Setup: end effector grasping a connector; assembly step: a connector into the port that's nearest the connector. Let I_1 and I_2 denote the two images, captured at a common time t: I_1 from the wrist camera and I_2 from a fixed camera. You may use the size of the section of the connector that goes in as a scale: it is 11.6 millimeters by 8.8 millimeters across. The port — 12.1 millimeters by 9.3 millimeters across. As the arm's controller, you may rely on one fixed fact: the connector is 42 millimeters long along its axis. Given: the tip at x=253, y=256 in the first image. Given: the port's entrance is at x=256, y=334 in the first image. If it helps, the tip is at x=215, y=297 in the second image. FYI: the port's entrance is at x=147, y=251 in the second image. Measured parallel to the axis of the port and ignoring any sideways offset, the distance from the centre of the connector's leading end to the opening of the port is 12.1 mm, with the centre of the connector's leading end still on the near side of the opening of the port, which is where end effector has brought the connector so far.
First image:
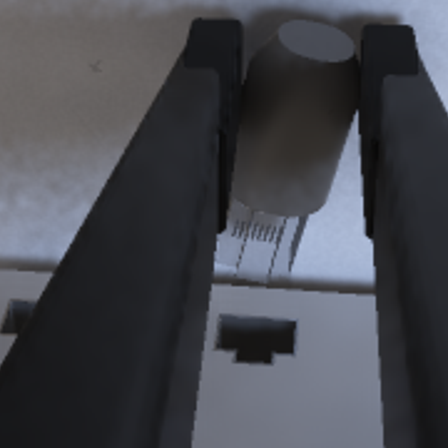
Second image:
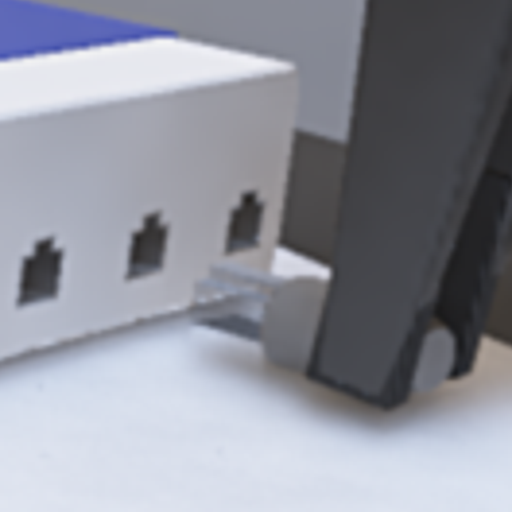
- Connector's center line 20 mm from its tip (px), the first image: x=281, y=160
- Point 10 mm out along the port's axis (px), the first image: x=257, y=288
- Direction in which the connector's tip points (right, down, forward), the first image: [-0.22, 0.81, 0.54]
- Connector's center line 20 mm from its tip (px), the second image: x=317, y=327
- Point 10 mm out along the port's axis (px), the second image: x=203, y=265
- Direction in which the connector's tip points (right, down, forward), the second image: [-0.77, -0.29, 0.57]
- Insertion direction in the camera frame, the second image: [-0.88, -0.26, 0.40]
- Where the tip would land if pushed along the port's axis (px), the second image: x=146, y=281
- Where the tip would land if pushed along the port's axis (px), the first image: x=252, y=312
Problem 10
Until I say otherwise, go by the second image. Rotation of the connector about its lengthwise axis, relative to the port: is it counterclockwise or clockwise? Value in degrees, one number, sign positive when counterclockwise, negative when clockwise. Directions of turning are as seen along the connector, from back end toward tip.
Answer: 2
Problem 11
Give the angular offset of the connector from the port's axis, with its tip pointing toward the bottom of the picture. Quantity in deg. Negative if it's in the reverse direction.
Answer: -2
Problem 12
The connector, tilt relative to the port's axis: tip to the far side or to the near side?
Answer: Far side
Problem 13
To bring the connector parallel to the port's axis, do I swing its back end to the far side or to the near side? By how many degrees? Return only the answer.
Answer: 11° to the far side
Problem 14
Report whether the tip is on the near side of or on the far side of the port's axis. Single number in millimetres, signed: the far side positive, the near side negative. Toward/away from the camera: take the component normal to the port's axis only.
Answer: 2.3
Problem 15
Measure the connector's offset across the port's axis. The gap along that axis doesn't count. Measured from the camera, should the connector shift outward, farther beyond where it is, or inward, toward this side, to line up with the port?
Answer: Inward
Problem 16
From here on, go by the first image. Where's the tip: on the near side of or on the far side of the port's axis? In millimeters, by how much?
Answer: 4.9 mm to the far side
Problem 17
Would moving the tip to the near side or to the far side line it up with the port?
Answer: Near side
